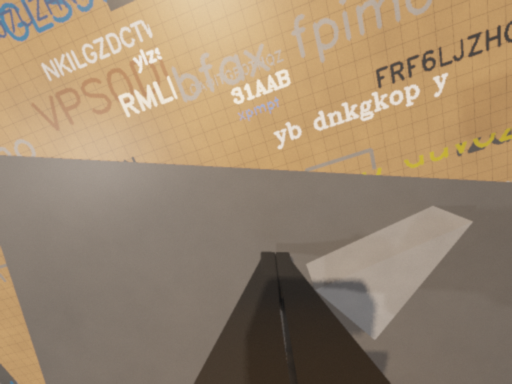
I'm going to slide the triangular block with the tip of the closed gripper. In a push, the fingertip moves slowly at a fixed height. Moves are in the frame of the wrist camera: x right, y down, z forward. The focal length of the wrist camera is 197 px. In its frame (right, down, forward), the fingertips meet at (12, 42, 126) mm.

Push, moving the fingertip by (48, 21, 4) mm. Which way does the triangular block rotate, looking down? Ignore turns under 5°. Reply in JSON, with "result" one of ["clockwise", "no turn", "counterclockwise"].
{"result": "counterclockwise"}
